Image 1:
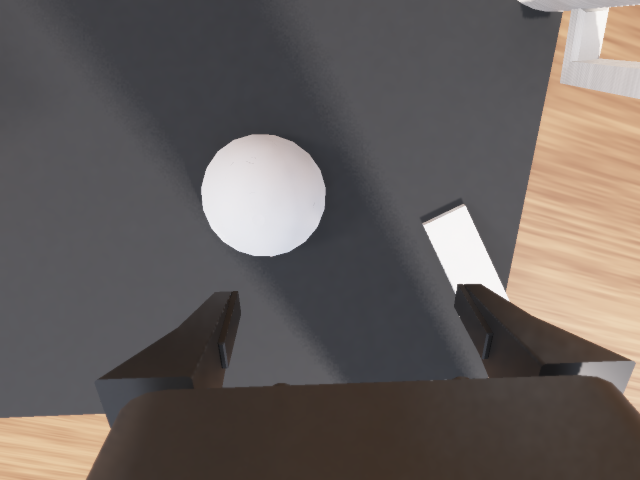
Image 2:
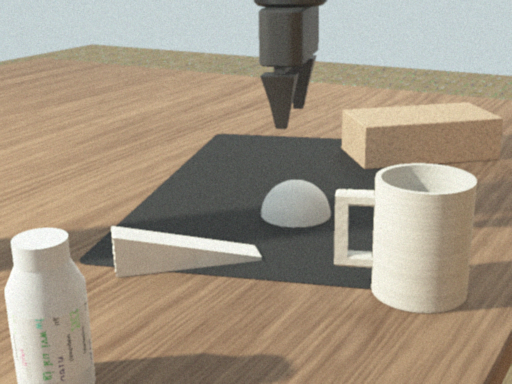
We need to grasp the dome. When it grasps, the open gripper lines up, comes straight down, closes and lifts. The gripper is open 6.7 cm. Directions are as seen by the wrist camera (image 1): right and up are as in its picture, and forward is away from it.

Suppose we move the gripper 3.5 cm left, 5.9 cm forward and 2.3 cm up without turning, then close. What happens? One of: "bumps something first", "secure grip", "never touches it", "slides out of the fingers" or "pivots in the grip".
never touches it

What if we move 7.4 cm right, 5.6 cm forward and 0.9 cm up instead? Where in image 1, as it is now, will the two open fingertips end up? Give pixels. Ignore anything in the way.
[429, 263] and [579, 258]

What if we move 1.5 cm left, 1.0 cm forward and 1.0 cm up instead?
[200, 266] and [400, 260]

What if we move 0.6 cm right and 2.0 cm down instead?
[260, 367] and [475, 359]

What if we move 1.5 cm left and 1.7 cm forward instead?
[206, 294] and [396, 288]
